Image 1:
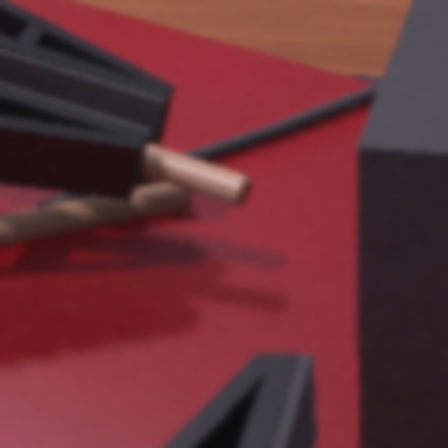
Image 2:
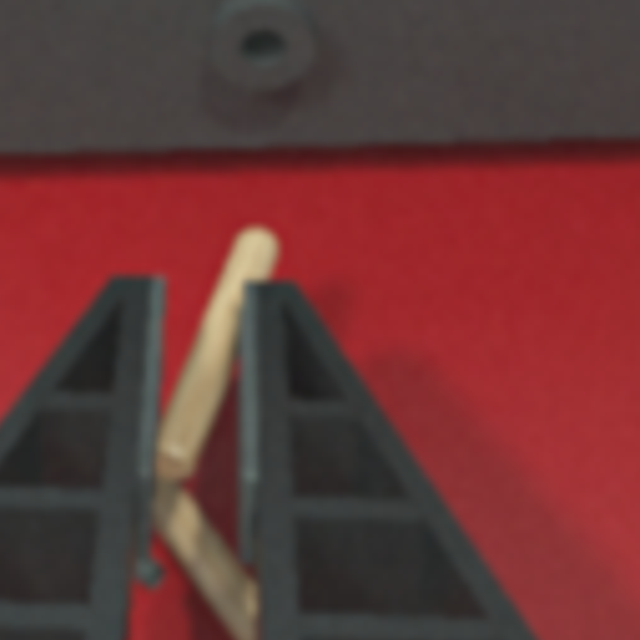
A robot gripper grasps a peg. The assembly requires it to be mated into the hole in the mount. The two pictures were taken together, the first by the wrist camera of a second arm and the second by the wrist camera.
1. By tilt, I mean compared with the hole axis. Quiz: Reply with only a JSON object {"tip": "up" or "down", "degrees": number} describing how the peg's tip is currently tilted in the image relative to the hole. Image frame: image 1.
{"tip": "down", "degrees": 13}
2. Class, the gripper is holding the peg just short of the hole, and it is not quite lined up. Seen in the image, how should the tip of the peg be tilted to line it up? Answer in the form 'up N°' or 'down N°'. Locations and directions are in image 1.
up 13°
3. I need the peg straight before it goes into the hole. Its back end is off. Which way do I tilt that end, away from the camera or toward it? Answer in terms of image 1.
Toward the camera.
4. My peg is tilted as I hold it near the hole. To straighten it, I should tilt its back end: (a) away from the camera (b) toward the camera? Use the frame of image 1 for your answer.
b
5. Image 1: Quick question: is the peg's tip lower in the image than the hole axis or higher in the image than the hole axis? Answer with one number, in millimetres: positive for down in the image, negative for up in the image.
+9.0
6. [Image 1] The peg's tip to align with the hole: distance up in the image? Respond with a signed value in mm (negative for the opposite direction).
+9.0
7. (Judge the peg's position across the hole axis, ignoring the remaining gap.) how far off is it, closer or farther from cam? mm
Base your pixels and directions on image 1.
farther, 6.0 mm
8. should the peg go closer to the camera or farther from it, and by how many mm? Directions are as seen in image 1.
closer to the camera, 6.0 mm
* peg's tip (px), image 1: [246, 193]
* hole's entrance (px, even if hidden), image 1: [396, 143]
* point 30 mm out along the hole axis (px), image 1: [198, 130]
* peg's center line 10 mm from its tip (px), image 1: [188, 174]
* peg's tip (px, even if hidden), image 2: [258, 245]
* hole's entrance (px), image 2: [263, 48]
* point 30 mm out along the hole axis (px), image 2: [268, 213]
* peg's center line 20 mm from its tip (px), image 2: [215, 350]
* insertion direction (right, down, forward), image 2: [0.02, -0.67, 0.75]
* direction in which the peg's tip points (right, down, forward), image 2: [0.27, -0.55, 0.79]
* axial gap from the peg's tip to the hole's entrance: 23.3 mm
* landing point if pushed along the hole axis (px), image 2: [255, 118]
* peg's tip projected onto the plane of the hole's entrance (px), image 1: [397, 204]
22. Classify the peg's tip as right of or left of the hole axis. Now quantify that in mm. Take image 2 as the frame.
left, 1.2 mm
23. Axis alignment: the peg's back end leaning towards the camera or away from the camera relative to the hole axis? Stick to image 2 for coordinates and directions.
towards
